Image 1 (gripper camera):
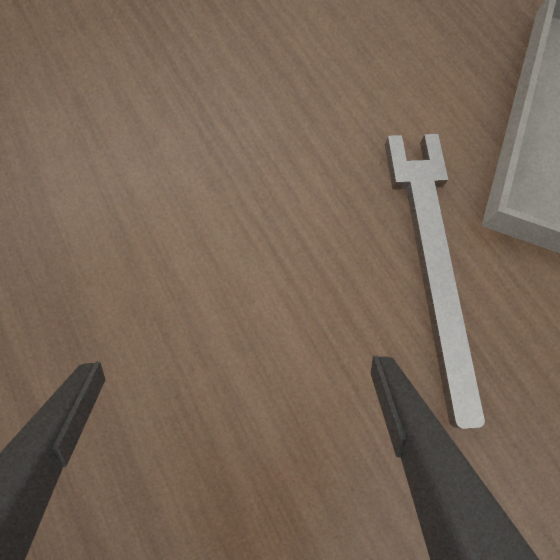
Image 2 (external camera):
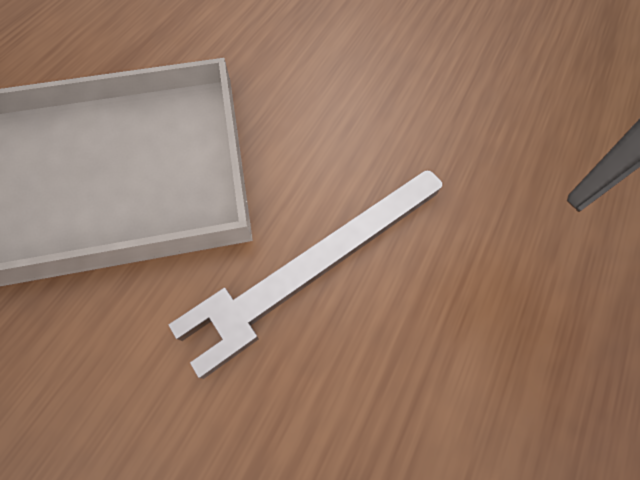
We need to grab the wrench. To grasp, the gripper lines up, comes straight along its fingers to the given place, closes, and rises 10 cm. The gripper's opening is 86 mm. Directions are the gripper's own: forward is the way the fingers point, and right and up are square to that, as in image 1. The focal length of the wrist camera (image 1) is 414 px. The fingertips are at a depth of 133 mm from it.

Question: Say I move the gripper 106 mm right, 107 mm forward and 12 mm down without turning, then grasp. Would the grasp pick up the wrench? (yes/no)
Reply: yes

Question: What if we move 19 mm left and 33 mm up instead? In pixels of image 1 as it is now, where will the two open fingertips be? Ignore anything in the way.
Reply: (6, 282) and (317, 277)

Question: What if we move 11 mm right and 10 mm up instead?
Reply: (130, 344) and (408, 338)

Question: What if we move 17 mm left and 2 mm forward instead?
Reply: (50, 367) and (317, 361)

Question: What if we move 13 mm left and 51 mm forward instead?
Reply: (111, 285) and (314, 281)

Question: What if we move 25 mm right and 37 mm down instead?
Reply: (195, 444) and (427, 437)

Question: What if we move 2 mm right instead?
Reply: (108, 370) and (376, 364)

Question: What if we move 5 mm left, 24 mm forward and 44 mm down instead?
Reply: (133, 407) and (335, 402)
